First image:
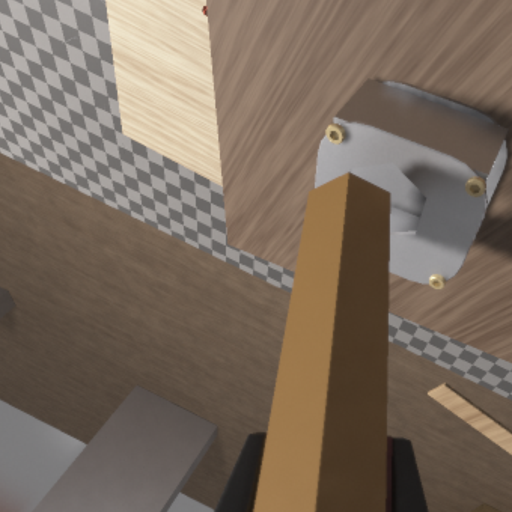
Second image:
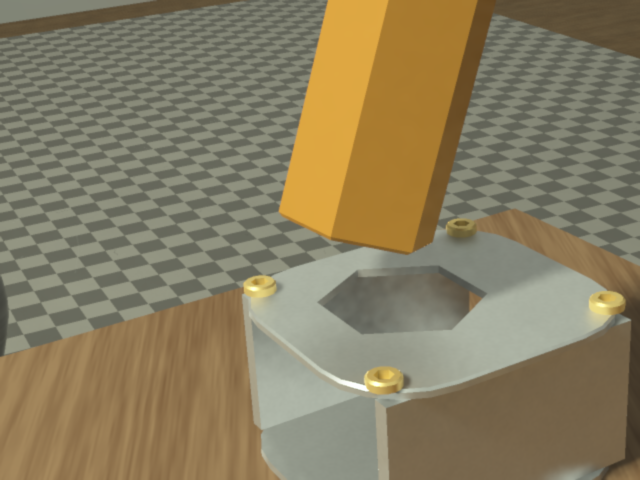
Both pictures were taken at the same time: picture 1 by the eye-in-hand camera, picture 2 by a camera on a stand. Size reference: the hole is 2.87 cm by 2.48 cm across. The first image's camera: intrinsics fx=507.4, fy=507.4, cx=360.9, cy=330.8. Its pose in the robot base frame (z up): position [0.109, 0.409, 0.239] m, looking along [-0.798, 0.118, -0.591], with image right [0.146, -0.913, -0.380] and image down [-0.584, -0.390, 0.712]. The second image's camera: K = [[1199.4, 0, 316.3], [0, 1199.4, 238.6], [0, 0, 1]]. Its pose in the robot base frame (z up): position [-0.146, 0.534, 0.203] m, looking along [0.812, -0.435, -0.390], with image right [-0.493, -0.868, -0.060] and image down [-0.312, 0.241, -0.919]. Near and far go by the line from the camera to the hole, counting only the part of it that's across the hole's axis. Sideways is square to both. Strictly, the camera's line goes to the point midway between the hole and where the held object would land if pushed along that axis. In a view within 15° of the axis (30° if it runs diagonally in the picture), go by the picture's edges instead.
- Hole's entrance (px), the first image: (383, 202)
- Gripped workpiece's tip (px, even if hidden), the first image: (350, 209)
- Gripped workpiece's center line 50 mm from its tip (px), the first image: (338, 348)
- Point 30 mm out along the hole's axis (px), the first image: (345, 263)
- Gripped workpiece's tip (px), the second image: (355, 231)
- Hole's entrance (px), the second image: (402, 297)
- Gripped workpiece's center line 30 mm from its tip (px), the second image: (400, 51)
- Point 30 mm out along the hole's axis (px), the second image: (395, 127)
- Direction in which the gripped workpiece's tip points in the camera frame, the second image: [-0.23, 0.95, 0.21]
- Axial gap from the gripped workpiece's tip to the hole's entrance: 13 mm
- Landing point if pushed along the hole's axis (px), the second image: (359, 300)
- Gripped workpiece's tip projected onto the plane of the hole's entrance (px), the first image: (366, 185)
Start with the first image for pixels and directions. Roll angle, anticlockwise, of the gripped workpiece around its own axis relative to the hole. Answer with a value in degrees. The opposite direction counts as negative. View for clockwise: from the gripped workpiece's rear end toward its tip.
+9
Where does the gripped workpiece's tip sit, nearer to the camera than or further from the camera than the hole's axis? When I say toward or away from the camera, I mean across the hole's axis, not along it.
Nearer
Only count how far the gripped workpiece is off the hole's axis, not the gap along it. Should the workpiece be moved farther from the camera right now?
Yes
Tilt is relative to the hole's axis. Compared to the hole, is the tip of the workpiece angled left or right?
Left.
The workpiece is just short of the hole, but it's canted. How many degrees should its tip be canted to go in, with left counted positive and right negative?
-19°
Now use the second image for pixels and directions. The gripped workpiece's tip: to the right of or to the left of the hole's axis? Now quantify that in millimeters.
Left, 7 mm
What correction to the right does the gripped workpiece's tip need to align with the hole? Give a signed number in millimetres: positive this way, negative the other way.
+7
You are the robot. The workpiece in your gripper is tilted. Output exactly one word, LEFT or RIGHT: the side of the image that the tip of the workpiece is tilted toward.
LEFT
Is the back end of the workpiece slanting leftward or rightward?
It slants rightward.
